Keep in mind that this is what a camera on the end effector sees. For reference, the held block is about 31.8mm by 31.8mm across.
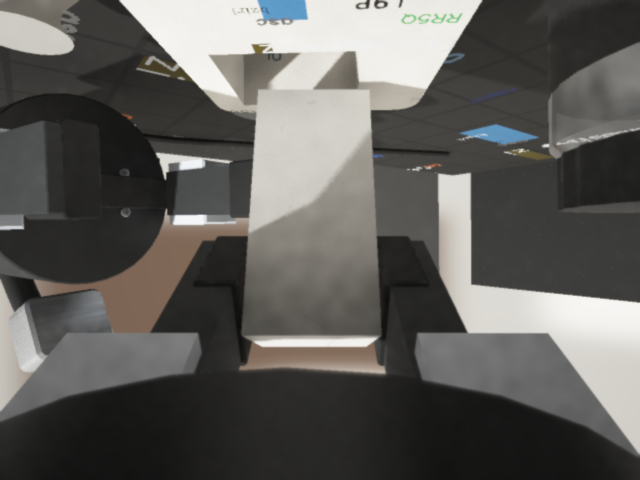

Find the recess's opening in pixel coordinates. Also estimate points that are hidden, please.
[293, 82]
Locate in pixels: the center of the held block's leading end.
[314, 123]
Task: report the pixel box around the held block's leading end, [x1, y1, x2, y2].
[258, 89, 369, 149]
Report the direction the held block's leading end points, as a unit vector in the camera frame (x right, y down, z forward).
[0.00, -0.94, 0.34]
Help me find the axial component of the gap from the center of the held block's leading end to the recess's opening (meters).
0.009
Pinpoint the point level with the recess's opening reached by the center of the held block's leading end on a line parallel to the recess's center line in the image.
[314, 95]
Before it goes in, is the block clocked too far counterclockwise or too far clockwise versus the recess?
clockwise
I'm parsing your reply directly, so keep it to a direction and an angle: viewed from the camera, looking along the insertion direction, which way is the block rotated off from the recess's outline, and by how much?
clockwise 2.1°
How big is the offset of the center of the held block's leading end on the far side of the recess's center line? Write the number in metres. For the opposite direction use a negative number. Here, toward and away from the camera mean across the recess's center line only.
+0.011
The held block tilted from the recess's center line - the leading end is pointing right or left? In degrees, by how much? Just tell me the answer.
1.3° right
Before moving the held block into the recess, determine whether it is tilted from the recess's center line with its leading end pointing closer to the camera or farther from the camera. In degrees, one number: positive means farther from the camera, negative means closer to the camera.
+20.2
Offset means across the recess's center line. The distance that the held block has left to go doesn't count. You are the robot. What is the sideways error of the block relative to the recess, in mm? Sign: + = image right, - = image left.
+6 mm
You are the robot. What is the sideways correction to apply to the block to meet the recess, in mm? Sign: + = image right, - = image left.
-6 mm
